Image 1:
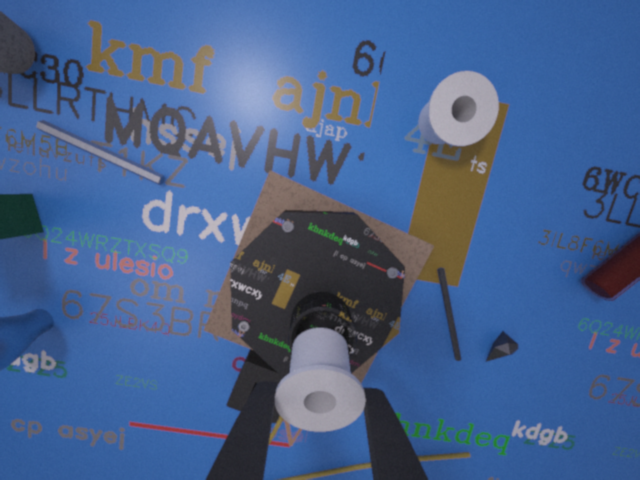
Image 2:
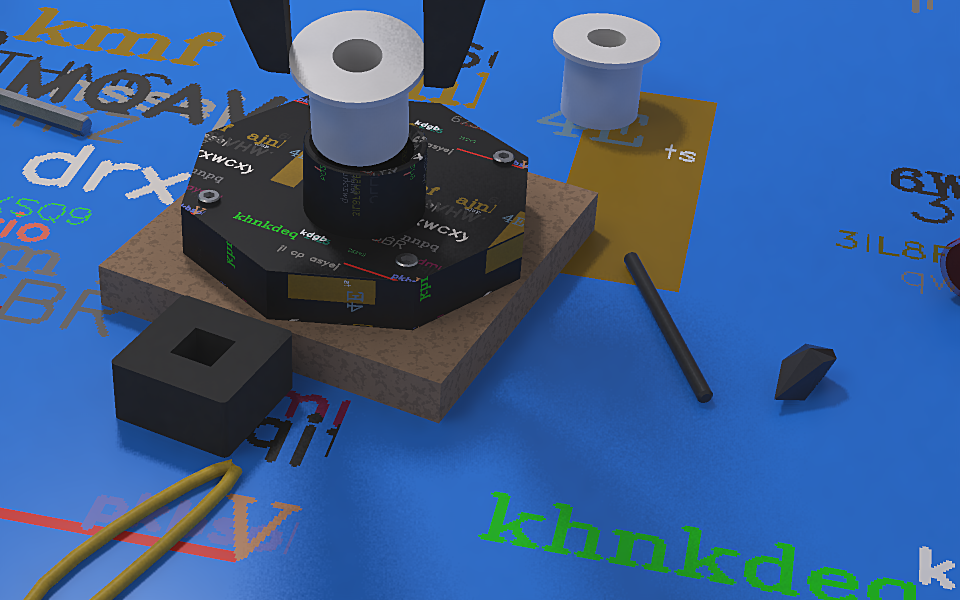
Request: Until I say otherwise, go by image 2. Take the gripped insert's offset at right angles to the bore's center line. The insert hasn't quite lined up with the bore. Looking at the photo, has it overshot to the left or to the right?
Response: It has overshot to the left.
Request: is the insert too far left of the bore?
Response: yes
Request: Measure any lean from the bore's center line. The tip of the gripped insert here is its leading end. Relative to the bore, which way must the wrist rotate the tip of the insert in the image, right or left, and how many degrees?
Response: Left, 2.3 degrees
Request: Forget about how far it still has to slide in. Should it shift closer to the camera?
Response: No
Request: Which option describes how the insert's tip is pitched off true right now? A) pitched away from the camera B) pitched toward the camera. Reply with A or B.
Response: A
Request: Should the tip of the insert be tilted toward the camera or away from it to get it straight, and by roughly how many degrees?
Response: Toward the camera, 13.7°
